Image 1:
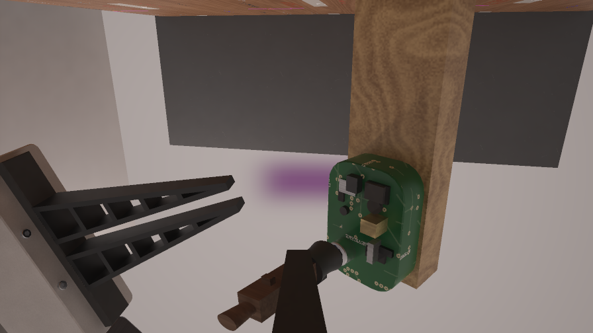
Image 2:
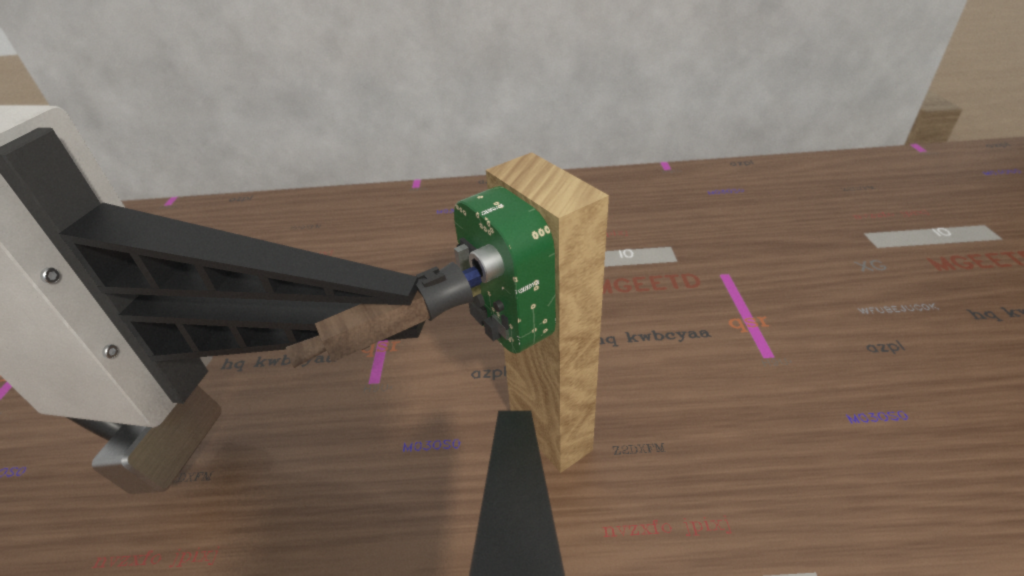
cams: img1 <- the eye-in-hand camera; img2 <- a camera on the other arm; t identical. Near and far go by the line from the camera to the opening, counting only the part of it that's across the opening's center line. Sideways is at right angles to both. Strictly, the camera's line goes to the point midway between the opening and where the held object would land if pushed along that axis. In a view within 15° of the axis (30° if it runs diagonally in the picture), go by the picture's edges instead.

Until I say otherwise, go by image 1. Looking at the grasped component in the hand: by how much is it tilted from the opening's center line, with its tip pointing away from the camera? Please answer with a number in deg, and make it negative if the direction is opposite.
6

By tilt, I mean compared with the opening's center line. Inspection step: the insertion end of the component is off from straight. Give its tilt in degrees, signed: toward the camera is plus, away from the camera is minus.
-6°

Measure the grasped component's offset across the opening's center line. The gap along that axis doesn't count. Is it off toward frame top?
Yes
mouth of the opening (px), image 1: (336, 254)
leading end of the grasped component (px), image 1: (333, 250)
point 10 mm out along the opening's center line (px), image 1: (322, 263)
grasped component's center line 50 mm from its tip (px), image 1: (253, 304)
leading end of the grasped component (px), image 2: (477, 275)
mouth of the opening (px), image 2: (477, 267)
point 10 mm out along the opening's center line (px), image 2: (451, 280)
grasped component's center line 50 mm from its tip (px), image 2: (330, 339)
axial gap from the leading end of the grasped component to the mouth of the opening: 1 mm
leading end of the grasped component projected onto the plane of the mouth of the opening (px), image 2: (479, 274)
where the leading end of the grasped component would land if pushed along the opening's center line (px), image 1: (334, 249)

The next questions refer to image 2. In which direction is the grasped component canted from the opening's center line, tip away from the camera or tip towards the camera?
towards

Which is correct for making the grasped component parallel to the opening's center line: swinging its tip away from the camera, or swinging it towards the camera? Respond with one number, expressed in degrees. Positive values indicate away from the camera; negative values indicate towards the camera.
6

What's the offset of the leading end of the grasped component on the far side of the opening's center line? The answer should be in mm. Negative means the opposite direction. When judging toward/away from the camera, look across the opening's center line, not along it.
0
